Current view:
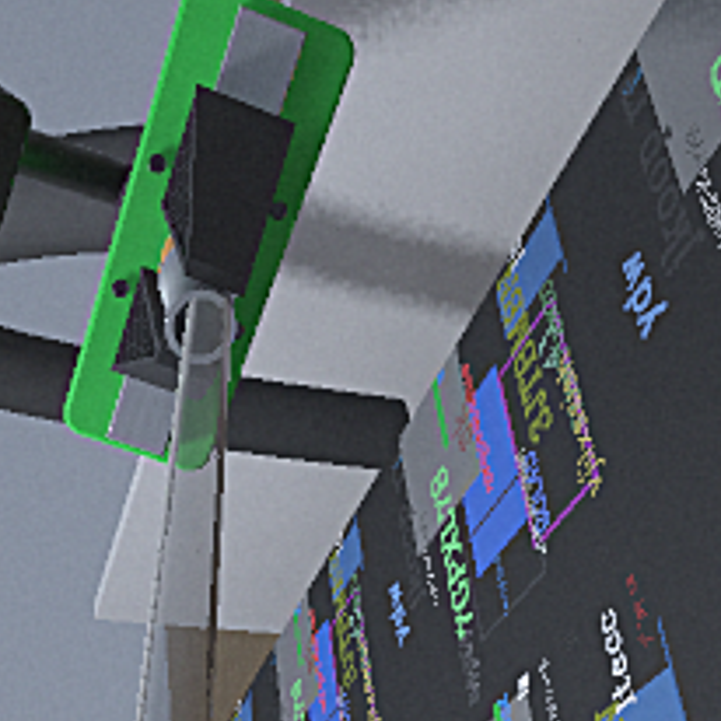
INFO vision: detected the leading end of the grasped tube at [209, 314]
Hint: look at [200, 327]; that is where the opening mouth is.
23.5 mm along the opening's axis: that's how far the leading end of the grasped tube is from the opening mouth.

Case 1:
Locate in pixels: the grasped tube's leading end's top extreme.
[209, 291]

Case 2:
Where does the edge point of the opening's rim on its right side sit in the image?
[227, 327]

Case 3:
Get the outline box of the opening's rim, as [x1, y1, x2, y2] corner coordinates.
[173, 298, 227, 355]

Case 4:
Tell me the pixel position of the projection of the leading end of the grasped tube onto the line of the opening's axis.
[201, 354]

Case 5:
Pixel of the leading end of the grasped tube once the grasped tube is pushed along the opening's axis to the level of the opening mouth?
[207, 290]

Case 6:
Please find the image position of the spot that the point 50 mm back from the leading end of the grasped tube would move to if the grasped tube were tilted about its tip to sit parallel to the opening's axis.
[214, 382]

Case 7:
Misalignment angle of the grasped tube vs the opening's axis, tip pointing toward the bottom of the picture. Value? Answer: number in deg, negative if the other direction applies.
-9

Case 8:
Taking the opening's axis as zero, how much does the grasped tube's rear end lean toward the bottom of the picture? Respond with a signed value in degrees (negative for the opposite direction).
9

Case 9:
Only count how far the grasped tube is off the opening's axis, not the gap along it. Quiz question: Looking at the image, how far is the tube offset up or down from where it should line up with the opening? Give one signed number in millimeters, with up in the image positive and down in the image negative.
+7.3 mm

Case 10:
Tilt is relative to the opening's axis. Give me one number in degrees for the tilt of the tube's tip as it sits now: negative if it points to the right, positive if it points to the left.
-3°

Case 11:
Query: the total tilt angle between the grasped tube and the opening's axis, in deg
9°
